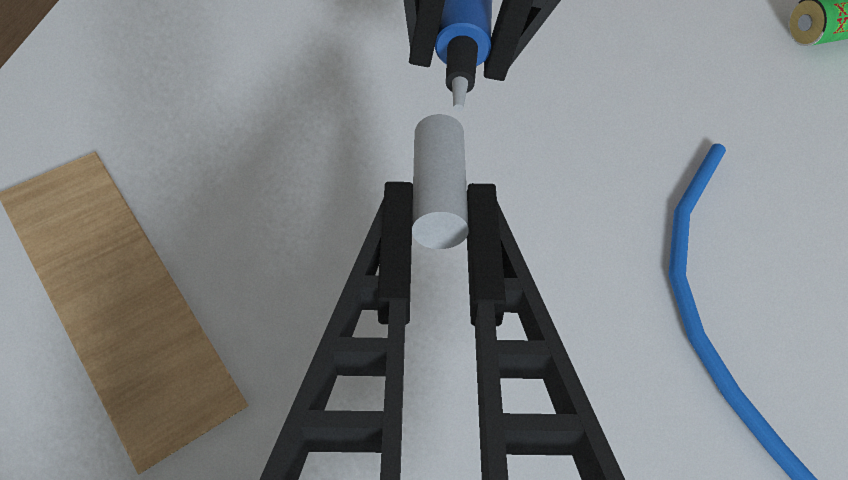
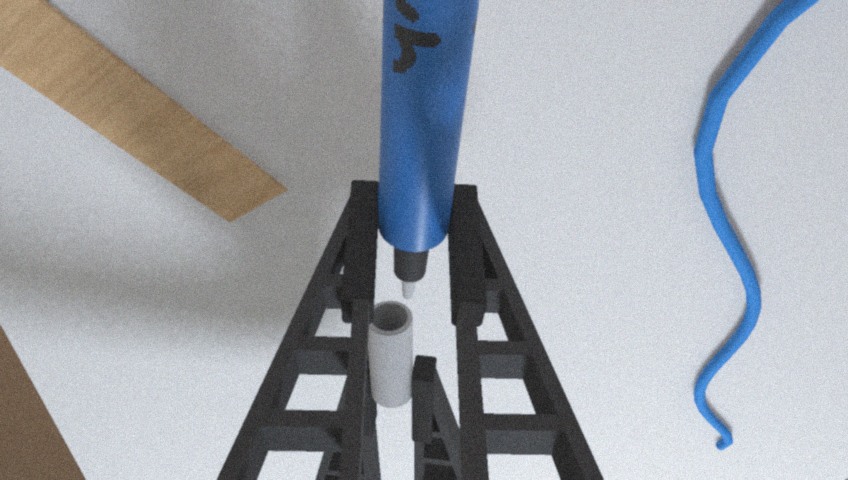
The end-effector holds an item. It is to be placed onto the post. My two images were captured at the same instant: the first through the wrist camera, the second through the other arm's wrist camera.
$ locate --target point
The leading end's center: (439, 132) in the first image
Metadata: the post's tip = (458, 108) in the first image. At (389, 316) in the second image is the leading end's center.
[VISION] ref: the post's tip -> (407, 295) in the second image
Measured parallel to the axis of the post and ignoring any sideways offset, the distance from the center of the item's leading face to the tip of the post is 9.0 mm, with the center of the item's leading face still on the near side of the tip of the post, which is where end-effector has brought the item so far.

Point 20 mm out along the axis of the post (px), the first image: (453, 170)
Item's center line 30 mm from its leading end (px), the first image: (440, 230)
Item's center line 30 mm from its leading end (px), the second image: (392, 390)
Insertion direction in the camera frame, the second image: [0.07, -0.68, -0.73]
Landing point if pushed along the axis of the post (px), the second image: (390, 293)
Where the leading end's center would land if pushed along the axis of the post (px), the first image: (441, 106)

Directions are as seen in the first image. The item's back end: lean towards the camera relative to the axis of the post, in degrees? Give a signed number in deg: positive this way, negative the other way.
5

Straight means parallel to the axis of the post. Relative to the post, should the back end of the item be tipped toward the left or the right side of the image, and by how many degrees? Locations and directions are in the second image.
Toward the left side, 4 degrees

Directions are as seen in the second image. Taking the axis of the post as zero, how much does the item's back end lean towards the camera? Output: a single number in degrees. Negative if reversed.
5

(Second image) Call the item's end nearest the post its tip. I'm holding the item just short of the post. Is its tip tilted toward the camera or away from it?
Away from the camera.
